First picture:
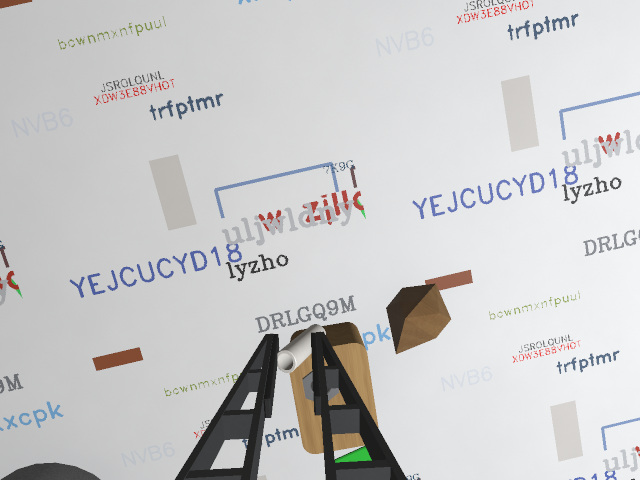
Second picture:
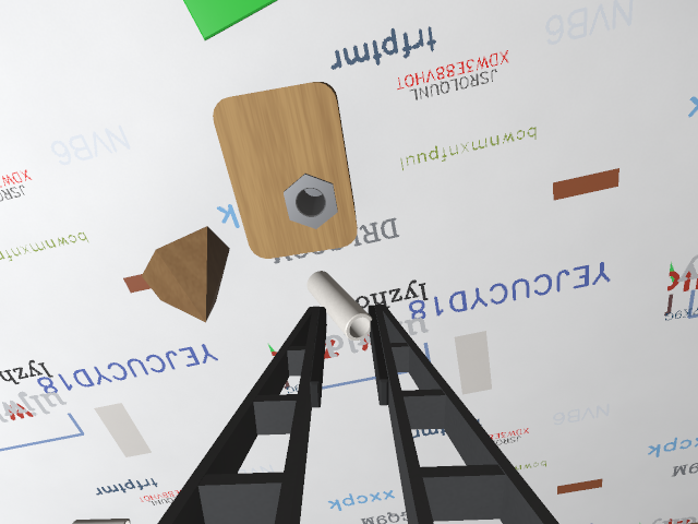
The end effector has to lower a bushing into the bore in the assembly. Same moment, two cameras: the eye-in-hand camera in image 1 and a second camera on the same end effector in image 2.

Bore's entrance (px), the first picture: [320, 386]
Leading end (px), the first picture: [316, 333]
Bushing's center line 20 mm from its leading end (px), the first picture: [298, 350]
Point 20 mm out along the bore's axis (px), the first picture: [323, 409]
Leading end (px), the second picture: [319, 282]
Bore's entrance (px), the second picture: [310, 202]
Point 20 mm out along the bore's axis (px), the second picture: [306, 221]
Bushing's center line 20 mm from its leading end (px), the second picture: [342, 308]
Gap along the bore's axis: 4.2 mm
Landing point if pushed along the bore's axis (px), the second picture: [319, 277]
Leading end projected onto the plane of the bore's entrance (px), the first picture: [316, 330]

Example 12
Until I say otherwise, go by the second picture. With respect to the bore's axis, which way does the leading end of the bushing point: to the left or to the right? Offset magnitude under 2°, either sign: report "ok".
Left

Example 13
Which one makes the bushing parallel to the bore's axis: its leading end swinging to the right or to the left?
Right

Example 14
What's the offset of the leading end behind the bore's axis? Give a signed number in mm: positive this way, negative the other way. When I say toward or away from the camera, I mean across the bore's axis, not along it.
28.1

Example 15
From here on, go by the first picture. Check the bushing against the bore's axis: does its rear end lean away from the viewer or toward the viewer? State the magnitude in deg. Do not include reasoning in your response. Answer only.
3° toward

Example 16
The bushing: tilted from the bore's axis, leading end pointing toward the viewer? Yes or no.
No
